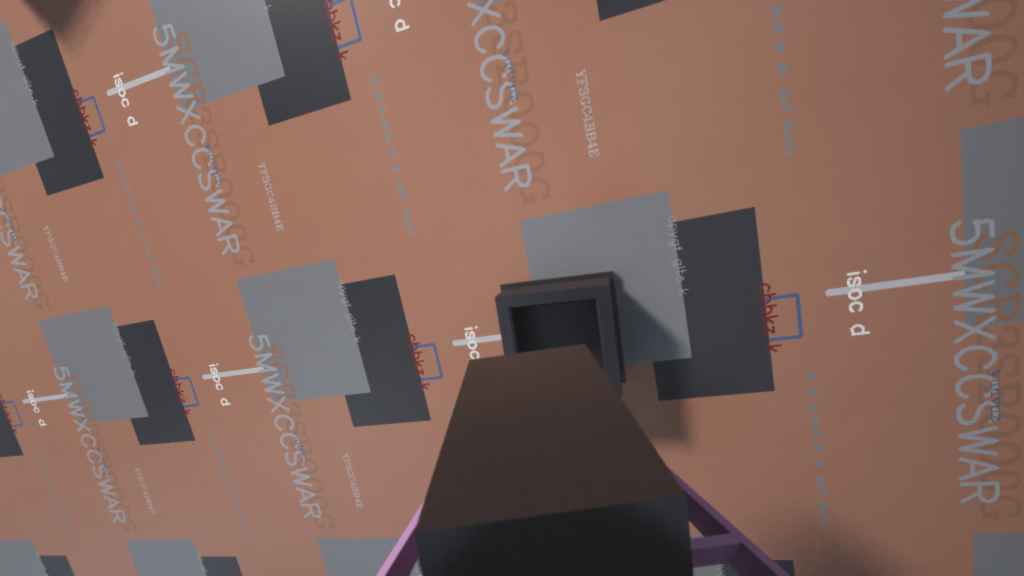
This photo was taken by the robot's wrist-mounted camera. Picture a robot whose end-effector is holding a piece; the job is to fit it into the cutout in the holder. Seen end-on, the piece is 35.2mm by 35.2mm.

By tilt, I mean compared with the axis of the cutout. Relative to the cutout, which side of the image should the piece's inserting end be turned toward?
Right
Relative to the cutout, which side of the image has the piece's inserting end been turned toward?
Left
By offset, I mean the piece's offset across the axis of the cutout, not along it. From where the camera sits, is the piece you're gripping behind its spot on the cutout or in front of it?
Behind
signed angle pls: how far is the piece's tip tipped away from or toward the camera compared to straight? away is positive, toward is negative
+7°
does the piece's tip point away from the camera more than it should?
yes
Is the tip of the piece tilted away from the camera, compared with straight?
Yes
